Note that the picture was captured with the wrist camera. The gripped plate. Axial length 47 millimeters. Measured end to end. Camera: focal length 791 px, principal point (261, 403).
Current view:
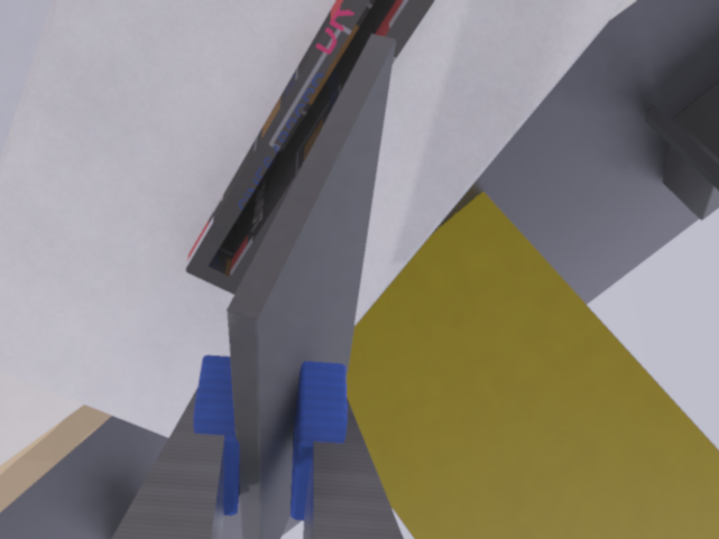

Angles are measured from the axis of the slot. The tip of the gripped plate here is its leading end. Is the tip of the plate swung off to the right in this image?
Yes.
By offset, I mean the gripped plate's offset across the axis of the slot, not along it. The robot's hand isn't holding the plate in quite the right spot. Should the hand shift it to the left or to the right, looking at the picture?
It should shift it to the left.
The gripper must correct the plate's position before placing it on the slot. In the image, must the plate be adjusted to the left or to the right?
To the left
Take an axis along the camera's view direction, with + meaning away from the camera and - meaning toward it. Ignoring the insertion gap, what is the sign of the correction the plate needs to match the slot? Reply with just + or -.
-
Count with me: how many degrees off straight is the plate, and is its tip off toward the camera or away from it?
11 degrees, toward the camera.
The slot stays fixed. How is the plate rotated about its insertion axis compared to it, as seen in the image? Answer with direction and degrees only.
counterclockwise 26 degrees
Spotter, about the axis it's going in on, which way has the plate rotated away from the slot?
Counterclockwise
